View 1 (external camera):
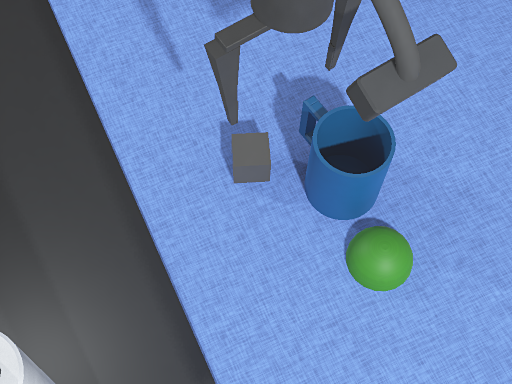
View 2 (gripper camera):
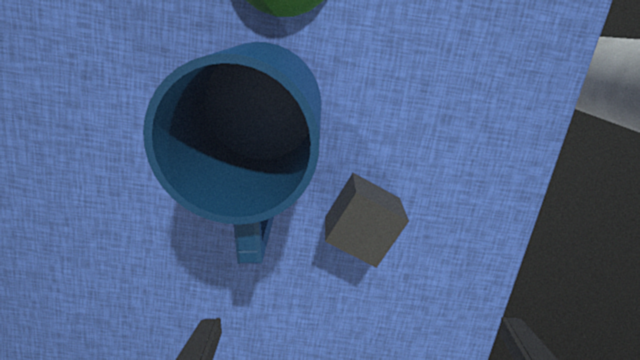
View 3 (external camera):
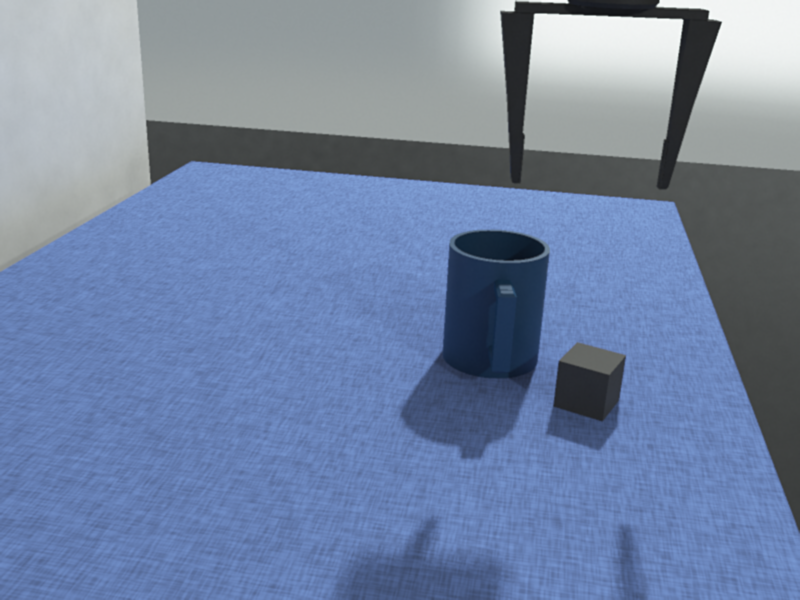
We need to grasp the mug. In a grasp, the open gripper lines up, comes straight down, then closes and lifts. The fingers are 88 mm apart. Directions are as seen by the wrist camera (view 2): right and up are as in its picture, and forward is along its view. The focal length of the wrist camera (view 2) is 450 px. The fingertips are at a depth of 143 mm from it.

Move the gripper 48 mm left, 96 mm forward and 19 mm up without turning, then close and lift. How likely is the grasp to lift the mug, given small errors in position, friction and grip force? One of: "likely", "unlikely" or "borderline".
likely

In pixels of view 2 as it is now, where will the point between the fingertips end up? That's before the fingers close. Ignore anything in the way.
(253, 229)

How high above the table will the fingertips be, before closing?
50 mm

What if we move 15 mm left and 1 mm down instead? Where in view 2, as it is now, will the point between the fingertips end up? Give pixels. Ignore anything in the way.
(312, 328)

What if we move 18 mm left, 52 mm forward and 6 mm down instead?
(307, 299)

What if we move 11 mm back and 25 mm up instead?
(363, 250)
